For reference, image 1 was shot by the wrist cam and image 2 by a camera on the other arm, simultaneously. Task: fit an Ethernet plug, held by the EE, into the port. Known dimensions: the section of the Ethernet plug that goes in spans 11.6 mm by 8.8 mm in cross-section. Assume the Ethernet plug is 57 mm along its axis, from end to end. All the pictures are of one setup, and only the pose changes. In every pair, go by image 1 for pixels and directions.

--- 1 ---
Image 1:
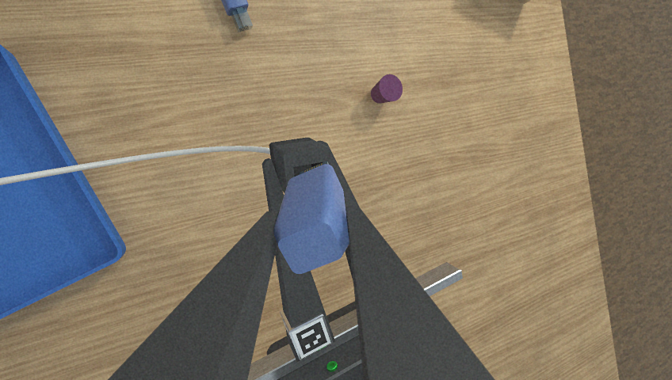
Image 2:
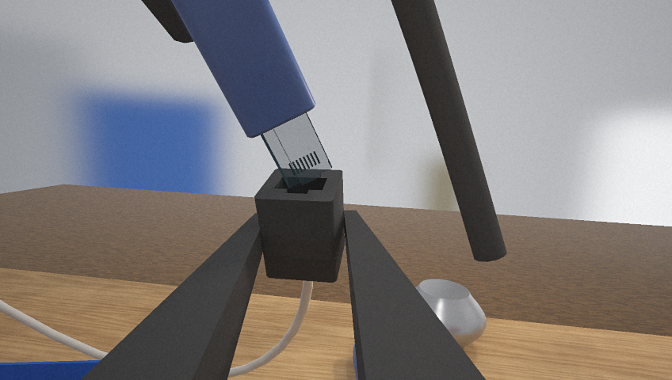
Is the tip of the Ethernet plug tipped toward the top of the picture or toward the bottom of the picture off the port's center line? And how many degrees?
3 deg up

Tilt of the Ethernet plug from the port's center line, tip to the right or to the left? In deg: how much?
22 deg right

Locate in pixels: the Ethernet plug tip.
(317, 173)

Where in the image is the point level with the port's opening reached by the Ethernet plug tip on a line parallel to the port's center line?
(314, 172)

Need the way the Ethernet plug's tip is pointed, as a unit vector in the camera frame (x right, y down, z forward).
[-0.02, -0.37, 0.93]

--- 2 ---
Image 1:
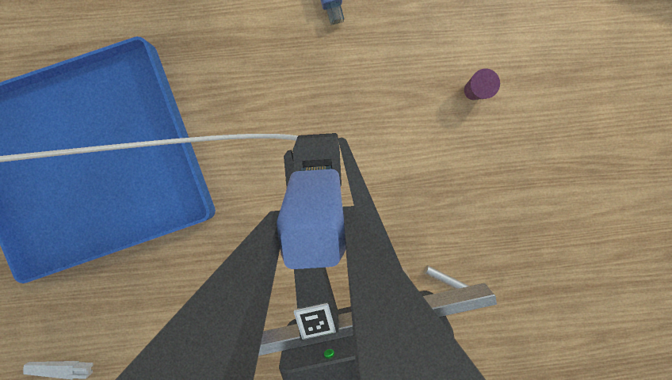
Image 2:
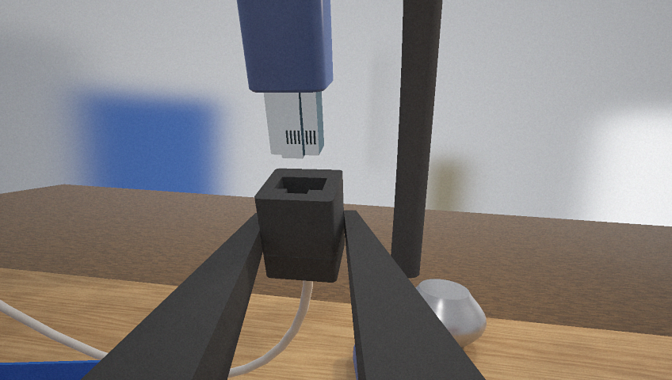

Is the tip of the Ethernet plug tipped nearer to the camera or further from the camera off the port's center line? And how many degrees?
0 deg

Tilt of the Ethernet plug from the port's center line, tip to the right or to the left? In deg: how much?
0 deg

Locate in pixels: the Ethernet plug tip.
(316, 174)

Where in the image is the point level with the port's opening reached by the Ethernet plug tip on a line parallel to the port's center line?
(317, 168)

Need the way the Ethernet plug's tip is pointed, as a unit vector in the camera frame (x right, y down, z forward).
[-0.02, -0.36, 0.93]

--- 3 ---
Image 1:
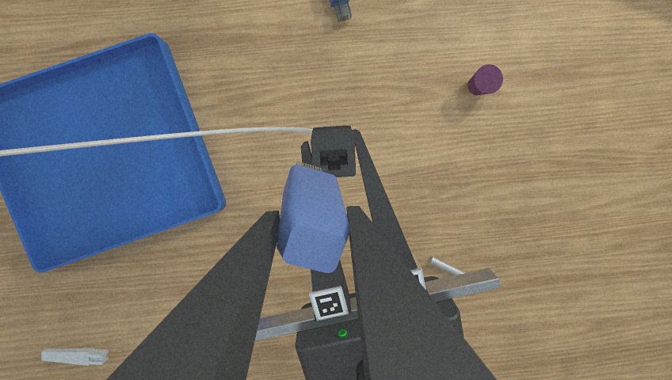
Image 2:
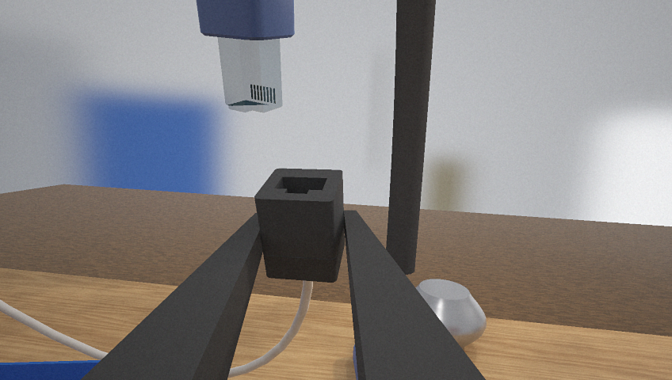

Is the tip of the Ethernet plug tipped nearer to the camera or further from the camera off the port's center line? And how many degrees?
1 deg nearer

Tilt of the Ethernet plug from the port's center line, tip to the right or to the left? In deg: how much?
4 deg left

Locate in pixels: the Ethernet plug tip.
(309, 172)

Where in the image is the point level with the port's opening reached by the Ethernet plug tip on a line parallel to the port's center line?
(311, 158)

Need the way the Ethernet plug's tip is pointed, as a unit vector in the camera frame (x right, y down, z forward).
[-0.09, -0.38, 0.92]

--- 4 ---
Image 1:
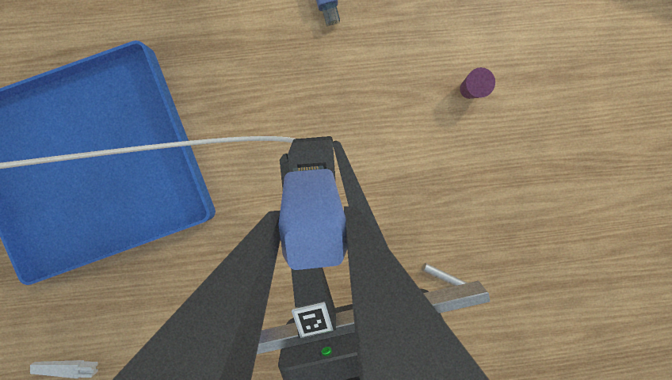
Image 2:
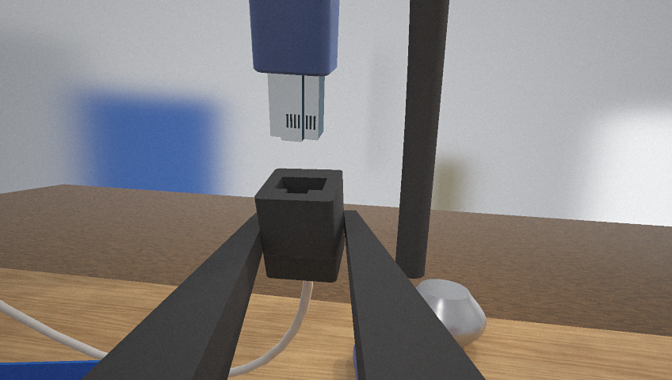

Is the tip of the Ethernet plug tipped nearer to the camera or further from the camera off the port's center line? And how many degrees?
1 deg further

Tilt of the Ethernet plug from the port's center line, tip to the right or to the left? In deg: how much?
4 deg left

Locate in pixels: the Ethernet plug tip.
(308, 174)

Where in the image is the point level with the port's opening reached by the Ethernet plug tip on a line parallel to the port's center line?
(310, 165)

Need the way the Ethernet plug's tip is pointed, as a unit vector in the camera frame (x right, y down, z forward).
[-0.09, -0.36, 0.93]

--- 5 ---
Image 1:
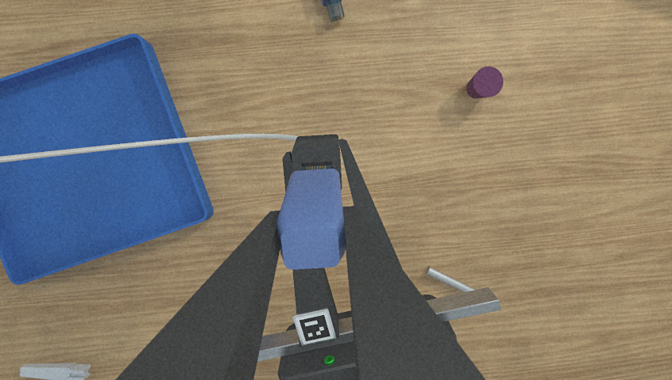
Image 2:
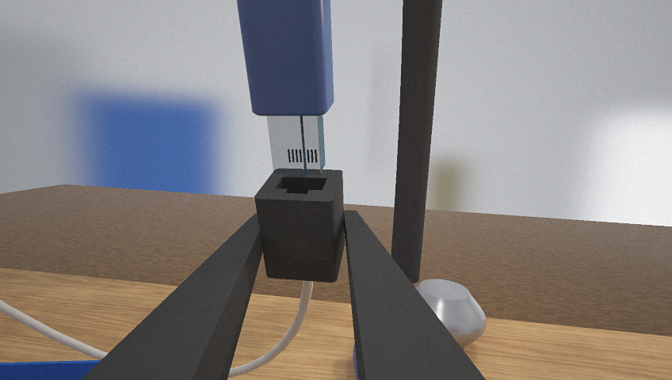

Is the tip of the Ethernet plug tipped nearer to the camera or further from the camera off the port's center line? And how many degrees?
0 deg

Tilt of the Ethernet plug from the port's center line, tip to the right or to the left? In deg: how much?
0 deg

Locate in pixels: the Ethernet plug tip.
(317, 173)

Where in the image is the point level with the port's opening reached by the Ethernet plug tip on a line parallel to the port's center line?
(317, 170)

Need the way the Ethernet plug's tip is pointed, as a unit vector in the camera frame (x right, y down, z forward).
[-0.02, -0.37, 0.93]
